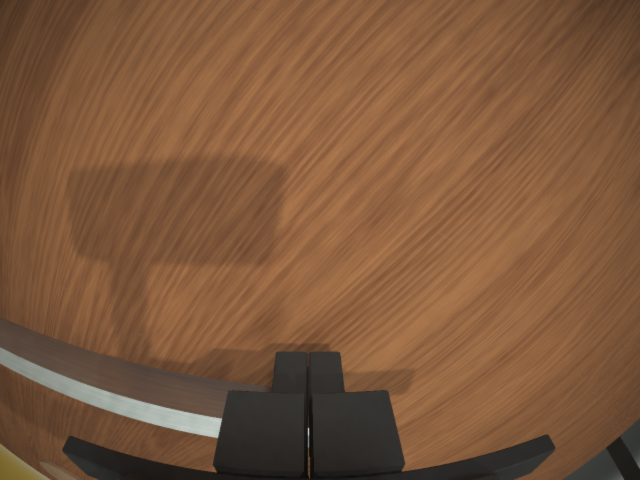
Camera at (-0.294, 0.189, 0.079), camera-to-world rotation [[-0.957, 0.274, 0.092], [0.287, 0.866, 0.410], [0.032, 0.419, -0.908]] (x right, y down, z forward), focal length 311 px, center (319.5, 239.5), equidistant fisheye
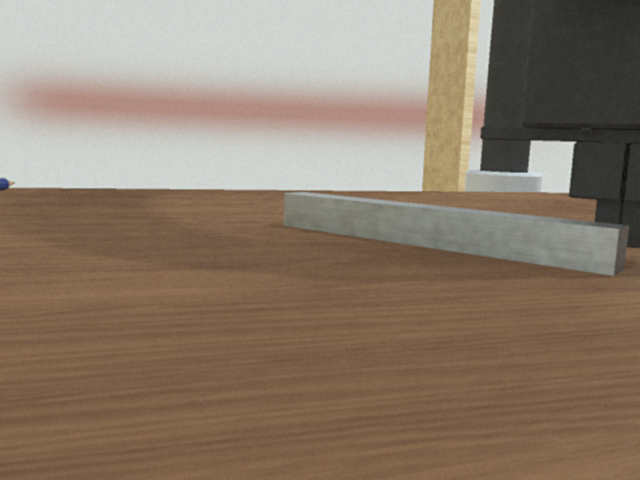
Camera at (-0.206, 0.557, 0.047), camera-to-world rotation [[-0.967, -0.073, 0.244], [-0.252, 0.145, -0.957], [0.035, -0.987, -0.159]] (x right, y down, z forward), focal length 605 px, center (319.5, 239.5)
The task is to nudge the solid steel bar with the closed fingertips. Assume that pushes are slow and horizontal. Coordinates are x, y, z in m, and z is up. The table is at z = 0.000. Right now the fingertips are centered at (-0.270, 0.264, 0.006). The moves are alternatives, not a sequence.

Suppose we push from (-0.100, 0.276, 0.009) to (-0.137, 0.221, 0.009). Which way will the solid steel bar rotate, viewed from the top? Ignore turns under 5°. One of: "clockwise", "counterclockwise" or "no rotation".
clockwise

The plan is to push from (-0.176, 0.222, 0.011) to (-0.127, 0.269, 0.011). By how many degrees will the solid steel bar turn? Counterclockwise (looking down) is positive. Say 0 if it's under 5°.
25

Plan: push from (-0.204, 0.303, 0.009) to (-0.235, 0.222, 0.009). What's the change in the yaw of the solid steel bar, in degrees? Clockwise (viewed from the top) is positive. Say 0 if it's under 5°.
-42

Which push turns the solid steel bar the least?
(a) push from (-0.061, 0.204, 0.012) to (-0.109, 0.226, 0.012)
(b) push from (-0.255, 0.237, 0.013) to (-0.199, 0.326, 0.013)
(a)

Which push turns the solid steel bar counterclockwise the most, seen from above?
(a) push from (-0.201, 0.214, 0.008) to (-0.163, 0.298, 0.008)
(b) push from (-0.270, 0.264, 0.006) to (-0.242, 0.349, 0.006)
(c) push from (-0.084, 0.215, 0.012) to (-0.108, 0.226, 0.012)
(a)

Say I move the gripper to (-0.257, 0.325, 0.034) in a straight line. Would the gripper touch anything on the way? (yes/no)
yes

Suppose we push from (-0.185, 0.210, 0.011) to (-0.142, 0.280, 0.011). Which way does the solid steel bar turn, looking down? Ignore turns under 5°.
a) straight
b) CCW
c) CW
b

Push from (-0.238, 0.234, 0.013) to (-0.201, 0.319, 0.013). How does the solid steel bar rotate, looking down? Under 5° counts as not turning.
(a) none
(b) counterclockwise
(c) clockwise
c

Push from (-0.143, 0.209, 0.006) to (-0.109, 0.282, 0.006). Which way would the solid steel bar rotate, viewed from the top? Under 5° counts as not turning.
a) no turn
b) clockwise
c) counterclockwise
c

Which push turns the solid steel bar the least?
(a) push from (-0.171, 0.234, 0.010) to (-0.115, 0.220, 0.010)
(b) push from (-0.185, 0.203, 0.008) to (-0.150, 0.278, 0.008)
(a)

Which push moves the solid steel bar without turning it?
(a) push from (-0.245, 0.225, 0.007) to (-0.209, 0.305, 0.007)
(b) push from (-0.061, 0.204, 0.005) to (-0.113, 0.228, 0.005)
(b)

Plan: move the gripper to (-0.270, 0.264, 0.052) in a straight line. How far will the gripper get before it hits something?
All the way

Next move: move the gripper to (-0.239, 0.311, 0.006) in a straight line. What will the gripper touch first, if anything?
The solid steel bar
